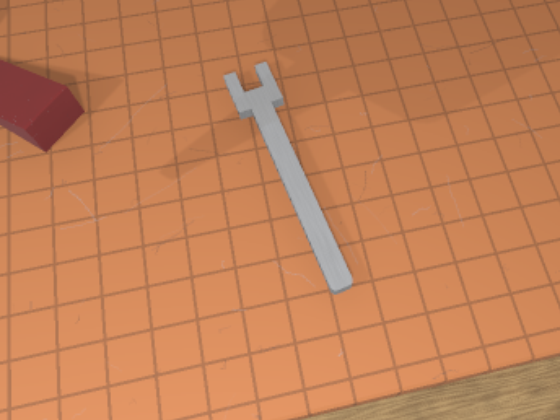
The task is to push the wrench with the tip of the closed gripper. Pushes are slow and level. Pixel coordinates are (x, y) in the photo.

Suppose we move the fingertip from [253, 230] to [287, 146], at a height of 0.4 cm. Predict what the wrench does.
It slides along with almost no turn.
